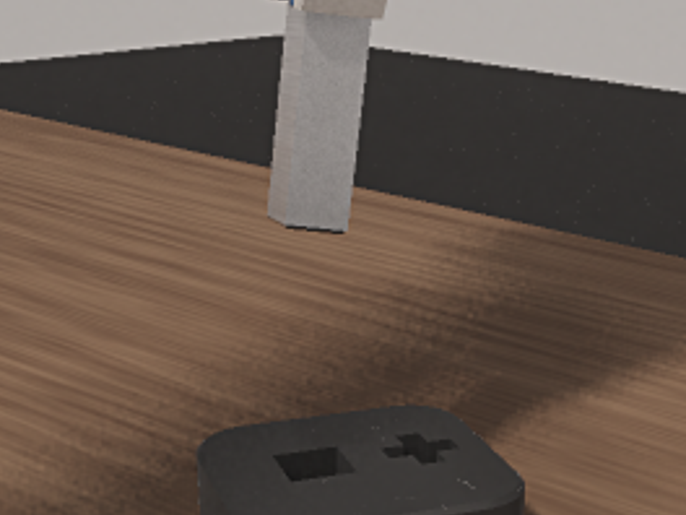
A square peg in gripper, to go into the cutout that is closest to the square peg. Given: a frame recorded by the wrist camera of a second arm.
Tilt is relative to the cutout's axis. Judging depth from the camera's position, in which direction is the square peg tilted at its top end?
Away from the camera's position
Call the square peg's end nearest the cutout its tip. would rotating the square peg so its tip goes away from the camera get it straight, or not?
yes
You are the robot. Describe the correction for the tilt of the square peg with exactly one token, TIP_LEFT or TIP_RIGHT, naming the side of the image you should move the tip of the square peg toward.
TIP_RIGHT
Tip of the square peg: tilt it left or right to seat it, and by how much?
Right by 8°
